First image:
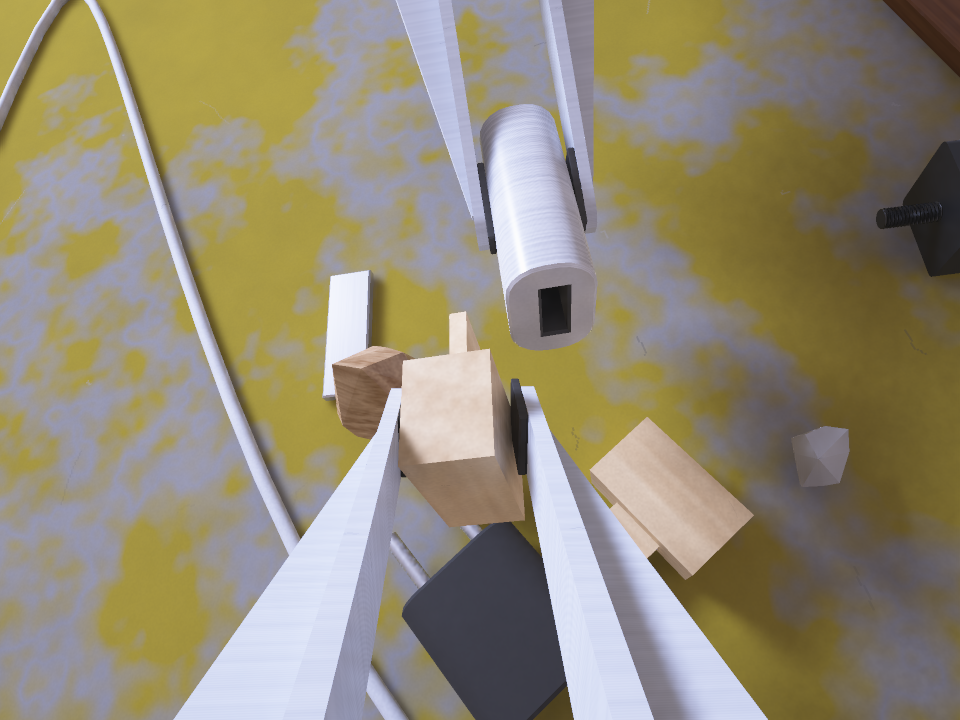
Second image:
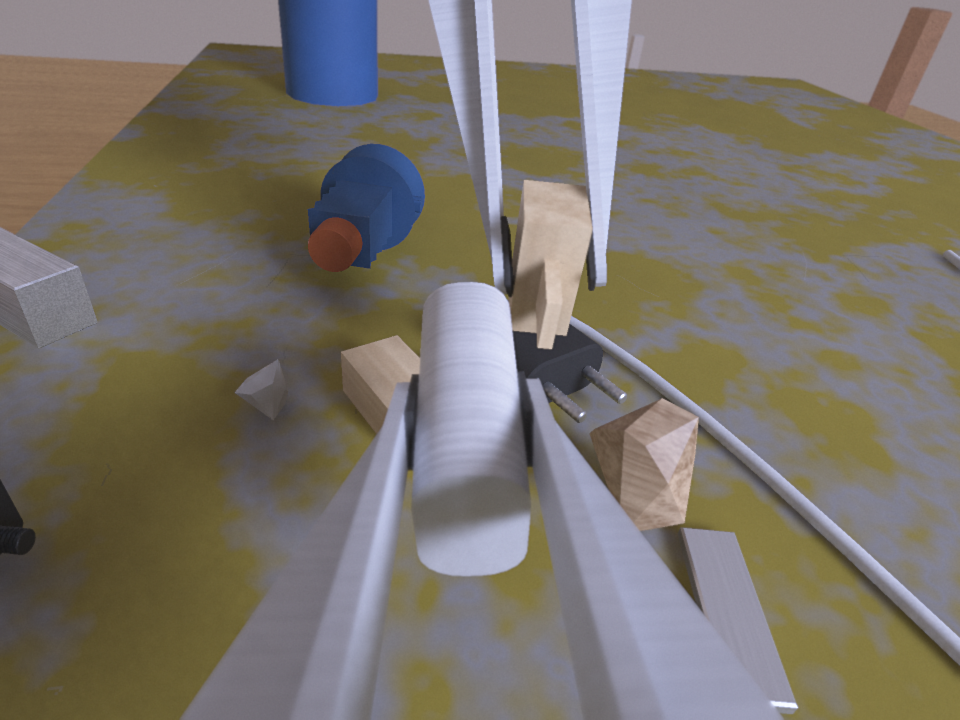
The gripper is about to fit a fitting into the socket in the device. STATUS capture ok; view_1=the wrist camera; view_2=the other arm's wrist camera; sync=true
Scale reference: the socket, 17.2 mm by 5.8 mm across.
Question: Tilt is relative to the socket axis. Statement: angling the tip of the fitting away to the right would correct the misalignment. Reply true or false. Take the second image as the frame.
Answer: true
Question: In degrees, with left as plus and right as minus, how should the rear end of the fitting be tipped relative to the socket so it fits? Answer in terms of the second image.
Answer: +4°
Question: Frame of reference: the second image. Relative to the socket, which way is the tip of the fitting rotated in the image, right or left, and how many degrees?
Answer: Left, 4 degrees
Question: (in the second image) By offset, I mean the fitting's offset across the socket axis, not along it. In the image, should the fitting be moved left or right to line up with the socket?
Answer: Left
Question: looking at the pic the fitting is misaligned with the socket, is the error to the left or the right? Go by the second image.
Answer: to the right
